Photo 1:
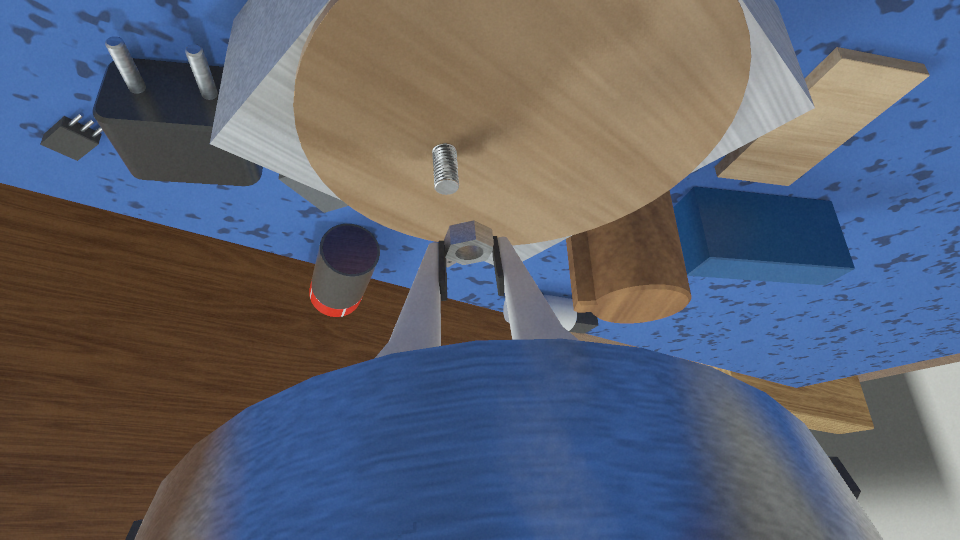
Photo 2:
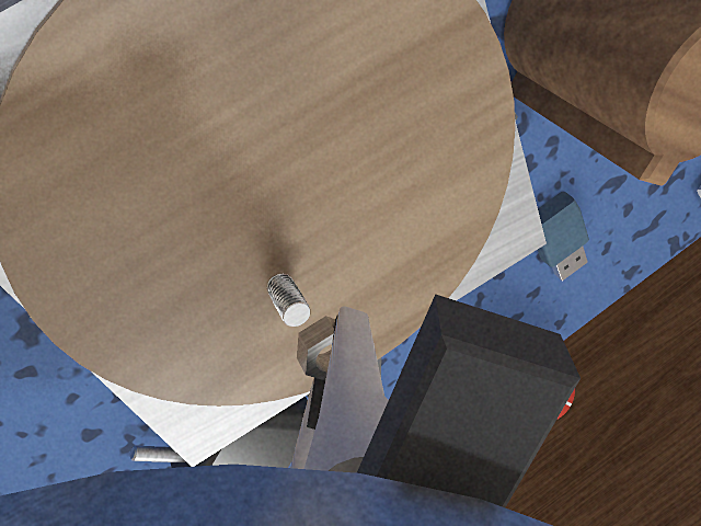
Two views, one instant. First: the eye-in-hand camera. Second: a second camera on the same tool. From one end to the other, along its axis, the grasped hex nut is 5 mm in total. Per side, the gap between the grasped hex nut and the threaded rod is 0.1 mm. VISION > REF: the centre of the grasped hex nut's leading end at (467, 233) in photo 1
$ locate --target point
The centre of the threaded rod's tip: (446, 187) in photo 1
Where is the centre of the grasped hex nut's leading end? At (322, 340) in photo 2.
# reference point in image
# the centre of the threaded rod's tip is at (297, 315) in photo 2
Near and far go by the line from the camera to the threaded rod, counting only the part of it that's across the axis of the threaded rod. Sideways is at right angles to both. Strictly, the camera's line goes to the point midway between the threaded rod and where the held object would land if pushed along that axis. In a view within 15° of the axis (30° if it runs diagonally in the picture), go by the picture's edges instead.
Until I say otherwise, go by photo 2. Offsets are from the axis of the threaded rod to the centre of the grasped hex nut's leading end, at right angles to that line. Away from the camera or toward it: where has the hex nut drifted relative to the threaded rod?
Toward it
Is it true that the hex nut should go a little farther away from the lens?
Yes
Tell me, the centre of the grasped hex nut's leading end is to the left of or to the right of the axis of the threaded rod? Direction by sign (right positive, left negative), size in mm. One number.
1.8
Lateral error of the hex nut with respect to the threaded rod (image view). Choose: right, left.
Right
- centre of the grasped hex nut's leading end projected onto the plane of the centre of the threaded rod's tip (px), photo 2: (297, 298)
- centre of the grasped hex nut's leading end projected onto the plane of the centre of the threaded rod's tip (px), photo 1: (463, 183)
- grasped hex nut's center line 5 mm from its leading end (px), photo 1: (469, 252)
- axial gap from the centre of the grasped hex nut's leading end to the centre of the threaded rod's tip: 13.6 mm
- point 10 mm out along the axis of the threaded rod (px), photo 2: (314, 345)
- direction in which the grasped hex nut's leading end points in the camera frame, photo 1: [-0.08, -0.88, 0.47]
